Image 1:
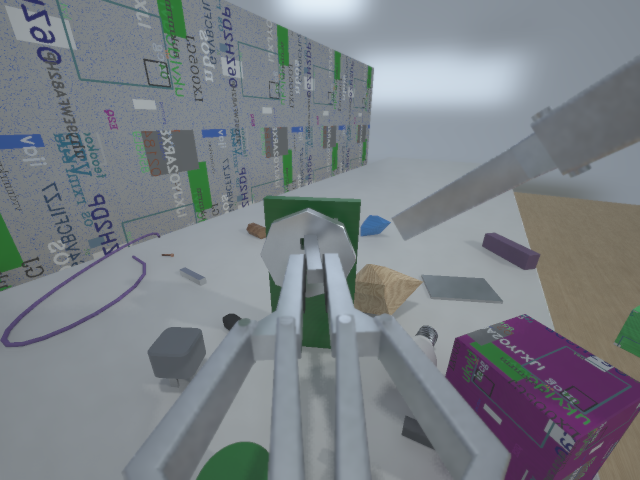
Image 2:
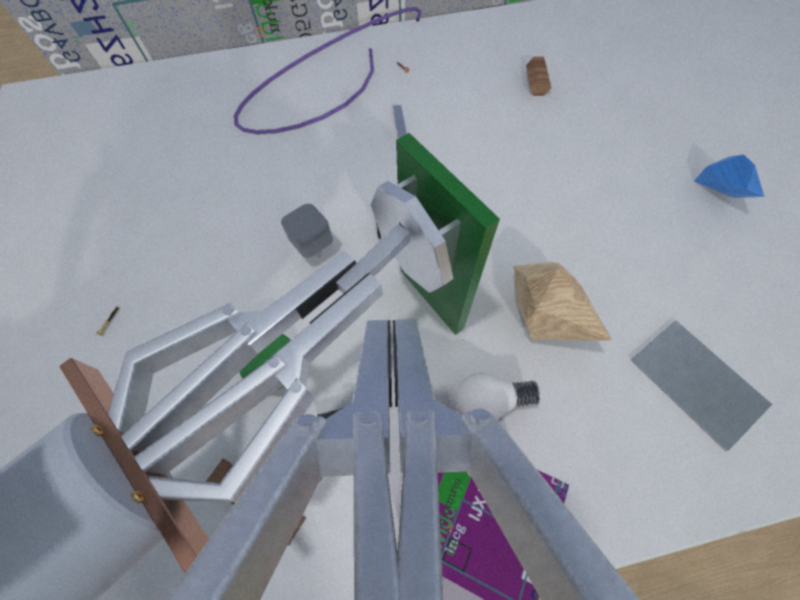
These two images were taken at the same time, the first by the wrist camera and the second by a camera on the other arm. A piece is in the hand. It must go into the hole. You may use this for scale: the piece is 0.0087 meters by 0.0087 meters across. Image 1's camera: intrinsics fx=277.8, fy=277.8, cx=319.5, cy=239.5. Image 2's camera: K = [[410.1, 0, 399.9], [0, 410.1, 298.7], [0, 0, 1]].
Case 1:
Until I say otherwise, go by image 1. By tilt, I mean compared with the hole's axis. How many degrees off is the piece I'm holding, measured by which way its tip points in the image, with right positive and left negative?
-11°
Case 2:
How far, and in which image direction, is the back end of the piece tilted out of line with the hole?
11° to the right
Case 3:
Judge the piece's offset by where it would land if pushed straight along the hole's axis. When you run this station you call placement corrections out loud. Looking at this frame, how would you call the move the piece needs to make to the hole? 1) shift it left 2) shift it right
1
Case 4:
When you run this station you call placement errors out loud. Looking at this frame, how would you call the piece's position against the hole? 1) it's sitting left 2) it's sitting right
2
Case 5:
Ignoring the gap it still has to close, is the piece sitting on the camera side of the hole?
Yes
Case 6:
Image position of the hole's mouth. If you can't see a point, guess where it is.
(306, 244)
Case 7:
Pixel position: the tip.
(310, 240)
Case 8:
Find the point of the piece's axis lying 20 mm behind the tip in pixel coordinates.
(312, 254)
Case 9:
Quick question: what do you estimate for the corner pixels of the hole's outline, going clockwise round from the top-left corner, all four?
(300, 237), (313, 238), (313, 250), (300, 249)
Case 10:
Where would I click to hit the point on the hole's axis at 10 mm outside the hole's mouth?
(304, 250)
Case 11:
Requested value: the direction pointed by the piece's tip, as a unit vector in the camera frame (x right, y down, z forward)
[-0.09, -0.42, 0.90]
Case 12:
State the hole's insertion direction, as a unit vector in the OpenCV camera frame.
[0.11, -0.39, 0.91]
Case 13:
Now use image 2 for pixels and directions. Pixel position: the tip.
(404, 233)
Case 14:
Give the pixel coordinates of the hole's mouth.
(404, 231)
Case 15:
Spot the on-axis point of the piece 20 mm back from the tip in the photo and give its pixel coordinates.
(378, 257)
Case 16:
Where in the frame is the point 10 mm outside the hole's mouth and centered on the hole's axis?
(389, 241)
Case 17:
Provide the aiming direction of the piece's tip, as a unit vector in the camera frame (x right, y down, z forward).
[0.67, -0.68, 0.30]
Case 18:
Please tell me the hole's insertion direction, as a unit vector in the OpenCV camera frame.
[0.80, -0.54, 0.25]
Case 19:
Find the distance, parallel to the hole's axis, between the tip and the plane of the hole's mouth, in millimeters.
2.0 mm
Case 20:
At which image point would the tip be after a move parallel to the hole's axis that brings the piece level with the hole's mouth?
(407, 231)
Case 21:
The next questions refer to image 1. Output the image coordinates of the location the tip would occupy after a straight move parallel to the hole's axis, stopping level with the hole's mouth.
(310, 239)
